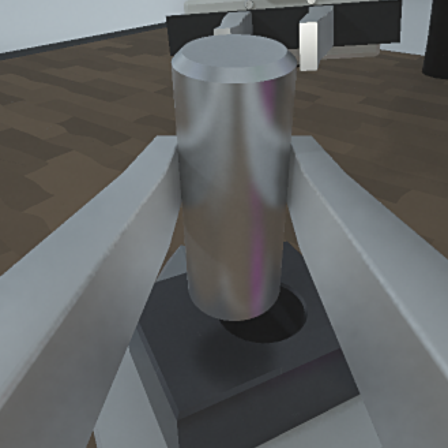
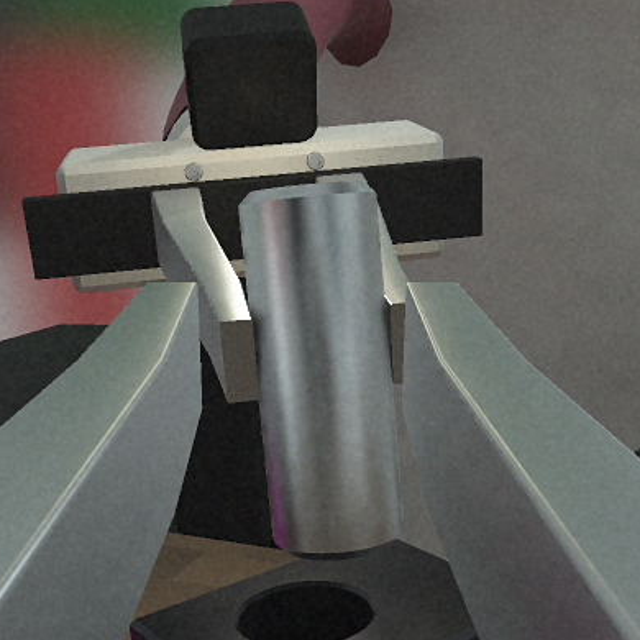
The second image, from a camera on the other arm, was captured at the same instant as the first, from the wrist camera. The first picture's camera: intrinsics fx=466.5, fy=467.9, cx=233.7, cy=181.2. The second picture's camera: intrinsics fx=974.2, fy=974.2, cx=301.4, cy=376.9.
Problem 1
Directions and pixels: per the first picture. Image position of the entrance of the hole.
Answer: [261, 308]

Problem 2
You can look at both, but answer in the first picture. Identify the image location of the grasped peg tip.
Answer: [234, 289]

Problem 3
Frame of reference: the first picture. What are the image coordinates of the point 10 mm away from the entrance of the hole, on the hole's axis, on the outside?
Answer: [263, 279]

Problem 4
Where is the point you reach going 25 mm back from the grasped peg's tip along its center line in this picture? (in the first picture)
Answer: [234, 212]

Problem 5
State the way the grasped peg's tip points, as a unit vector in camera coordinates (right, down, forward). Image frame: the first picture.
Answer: [0.00, 0.84, 0.55]

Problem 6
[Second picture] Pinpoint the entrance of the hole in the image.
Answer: [304, 612]

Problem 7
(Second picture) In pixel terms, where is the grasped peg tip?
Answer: [339, 542]

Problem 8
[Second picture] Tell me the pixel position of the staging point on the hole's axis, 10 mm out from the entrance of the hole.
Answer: [300, 559]

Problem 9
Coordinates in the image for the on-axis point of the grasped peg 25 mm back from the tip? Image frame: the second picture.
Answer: [326, 405]

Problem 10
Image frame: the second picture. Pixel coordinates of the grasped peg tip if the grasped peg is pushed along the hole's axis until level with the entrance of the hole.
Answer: [343, 595]

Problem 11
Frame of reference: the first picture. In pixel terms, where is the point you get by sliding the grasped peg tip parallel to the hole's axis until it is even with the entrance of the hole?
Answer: [234, 319]

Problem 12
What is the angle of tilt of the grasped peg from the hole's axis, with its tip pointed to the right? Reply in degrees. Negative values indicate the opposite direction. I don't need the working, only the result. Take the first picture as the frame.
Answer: 0

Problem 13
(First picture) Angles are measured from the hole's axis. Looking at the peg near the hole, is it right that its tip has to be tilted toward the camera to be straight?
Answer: Yes

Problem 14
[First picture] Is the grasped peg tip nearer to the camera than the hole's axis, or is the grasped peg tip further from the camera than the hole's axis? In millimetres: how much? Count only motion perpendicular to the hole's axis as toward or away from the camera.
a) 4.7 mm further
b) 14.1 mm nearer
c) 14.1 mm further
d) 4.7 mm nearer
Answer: d

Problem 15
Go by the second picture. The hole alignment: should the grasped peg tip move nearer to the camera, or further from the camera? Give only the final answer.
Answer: Nearer

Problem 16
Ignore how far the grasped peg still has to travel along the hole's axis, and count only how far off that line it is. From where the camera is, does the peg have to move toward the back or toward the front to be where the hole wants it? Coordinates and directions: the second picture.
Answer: front
